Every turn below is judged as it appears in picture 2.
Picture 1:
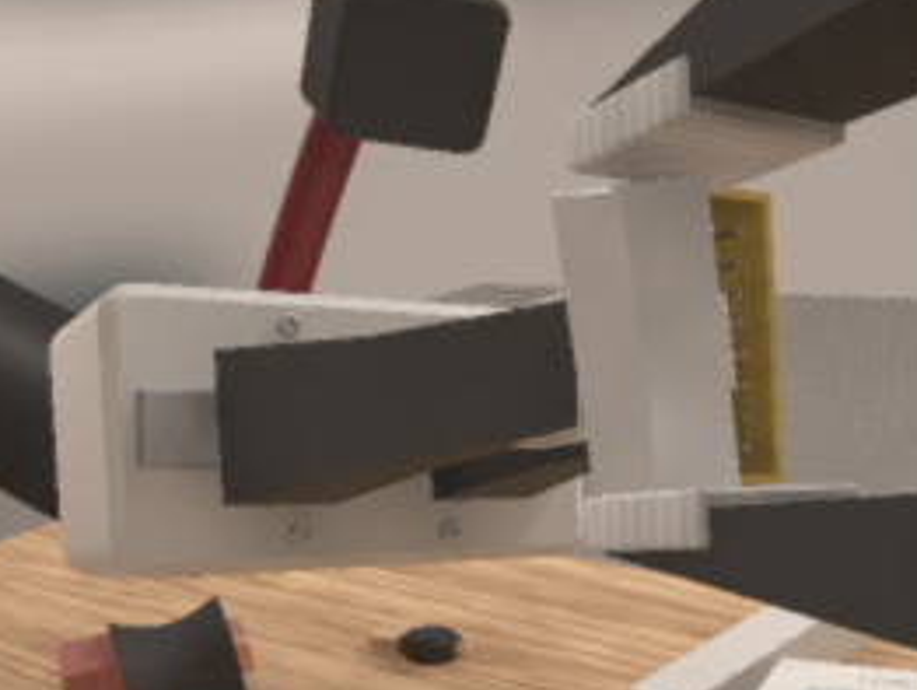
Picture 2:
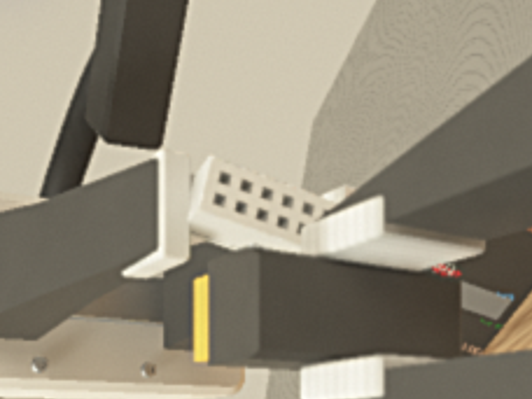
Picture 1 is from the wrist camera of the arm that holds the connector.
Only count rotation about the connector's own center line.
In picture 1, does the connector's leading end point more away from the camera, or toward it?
away

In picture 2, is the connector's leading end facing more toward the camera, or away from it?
toward

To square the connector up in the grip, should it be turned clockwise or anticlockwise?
anticlockwise
